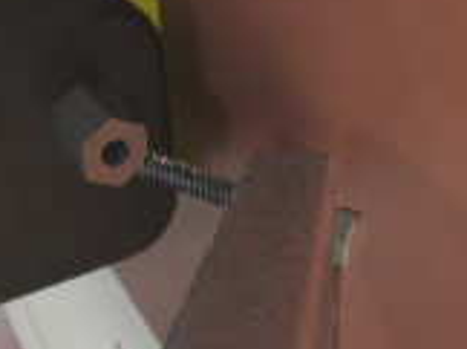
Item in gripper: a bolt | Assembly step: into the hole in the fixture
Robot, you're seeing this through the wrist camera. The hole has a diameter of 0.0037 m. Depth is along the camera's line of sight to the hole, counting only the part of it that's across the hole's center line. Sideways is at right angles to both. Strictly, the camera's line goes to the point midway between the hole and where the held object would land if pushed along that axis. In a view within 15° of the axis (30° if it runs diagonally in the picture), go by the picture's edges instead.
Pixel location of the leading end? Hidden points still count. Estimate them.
(147, 163)
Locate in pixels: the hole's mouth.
(115, 153)
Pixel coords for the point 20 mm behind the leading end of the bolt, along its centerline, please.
(320, 226)
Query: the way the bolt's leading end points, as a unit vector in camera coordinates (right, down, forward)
[-0.91, -0.24, 0.34]
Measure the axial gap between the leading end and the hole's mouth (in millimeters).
14 mm
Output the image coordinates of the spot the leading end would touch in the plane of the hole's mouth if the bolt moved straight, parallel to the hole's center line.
(96, 106)
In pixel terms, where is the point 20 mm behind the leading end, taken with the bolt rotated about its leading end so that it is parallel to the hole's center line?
(244, 268)
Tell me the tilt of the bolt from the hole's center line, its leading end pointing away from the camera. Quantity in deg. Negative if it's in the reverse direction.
-17
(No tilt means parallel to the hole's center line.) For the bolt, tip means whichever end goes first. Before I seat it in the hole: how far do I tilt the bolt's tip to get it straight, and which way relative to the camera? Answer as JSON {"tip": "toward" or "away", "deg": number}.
{"tip": "away", "deg": 17}
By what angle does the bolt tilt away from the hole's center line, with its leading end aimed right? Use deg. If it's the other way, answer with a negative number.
-23
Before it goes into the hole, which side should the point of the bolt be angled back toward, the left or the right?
It should be angled back toward the right.
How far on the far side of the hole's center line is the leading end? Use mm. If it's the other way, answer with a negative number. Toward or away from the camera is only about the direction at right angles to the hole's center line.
-7
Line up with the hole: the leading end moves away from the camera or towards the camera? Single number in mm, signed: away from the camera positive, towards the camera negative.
7
